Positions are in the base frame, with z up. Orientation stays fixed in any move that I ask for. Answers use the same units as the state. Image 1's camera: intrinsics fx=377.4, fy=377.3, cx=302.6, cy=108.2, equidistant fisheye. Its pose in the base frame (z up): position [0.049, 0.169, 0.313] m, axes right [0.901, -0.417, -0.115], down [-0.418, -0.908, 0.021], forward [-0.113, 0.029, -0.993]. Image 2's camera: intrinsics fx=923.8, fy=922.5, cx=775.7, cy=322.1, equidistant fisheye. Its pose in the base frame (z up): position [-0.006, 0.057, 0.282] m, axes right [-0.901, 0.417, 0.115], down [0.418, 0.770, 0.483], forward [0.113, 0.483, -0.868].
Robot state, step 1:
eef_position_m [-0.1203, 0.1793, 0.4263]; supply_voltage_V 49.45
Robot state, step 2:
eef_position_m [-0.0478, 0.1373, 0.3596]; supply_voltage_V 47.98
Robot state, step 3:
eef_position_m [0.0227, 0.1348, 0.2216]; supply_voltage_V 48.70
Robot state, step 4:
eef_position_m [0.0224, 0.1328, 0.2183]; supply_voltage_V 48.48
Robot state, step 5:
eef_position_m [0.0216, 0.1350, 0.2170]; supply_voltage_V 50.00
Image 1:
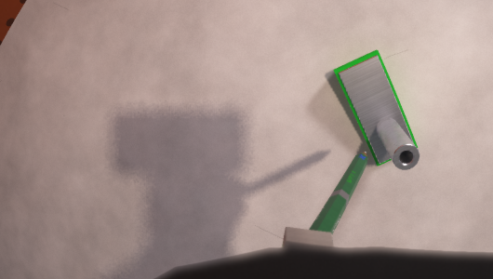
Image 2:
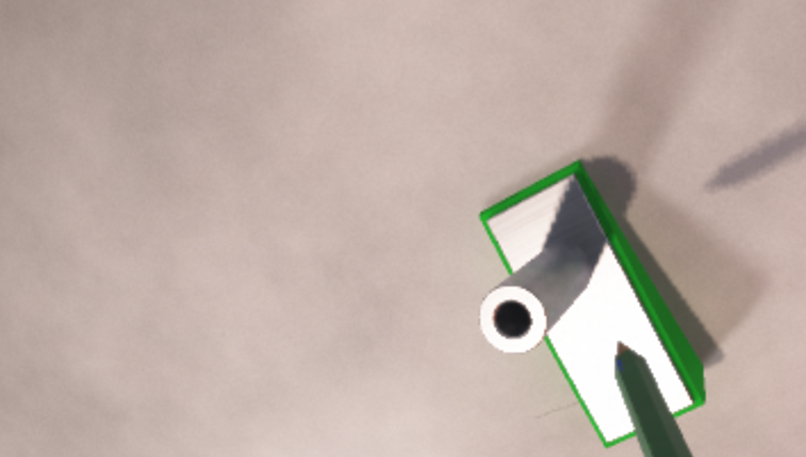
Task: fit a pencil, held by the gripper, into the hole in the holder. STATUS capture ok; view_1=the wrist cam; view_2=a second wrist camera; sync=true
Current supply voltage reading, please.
50.00 V

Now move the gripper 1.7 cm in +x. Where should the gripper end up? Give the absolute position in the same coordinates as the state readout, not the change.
[0.0386, 0.1350, 0.2170]

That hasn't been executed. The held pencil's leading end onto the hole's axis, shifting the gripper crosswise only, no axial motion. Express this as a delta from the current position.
[0.0196, -0.0136, -0.0037]
